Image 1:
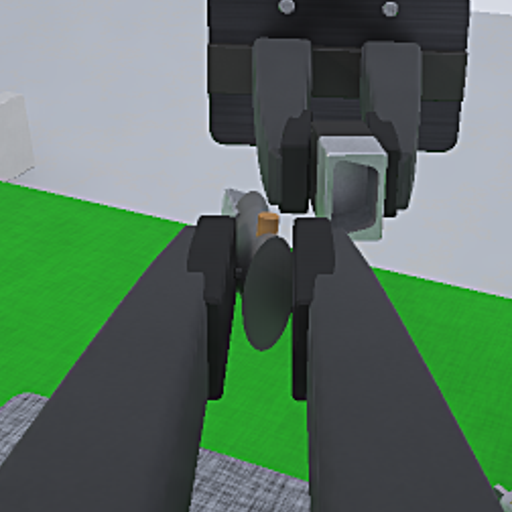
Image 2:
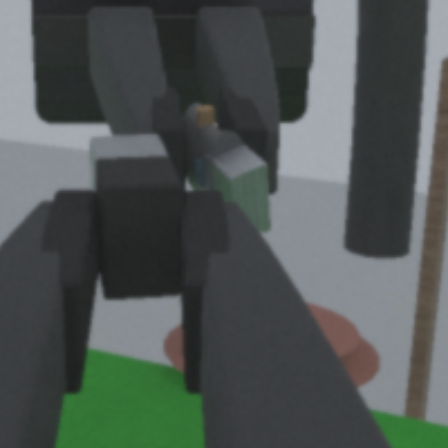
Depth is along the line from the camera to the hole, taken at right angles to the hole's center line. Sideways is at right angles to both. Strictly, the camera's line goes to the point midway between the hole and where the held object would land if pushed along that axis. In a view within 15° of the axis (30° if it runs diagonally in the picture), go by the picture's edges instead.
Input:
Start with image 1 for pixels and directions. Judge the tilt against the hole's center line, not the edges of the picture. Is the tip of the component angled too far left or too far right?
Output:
Too far left
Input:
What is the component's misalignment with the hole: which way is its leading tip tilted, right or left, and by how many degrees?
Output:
Left, 6 degrees
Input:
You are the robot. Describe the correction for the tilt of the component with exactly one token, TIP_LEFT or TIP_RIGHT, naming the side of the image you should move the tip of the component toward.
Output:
TIP_RIGHT
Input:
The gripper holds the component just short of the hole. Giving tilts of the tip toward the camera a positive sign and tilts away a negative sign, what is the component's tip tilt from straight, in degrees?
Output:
+2°
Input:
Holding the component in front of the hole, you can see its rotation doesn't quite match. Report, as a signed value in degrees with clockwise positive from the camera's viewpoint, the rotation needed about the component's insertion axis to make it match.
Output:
-6 degrees
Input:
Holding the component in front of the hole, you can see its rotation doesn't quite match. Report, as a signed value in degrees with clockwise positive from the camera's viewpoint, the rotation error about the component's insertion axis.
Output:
+6 degrees
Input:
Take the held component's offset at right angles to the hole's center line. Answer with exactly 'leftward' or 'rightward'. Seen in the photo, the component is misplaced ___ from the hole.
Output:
leftward
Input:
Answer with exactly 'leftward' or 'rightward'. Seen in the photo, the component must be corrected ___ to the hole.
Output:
rightward
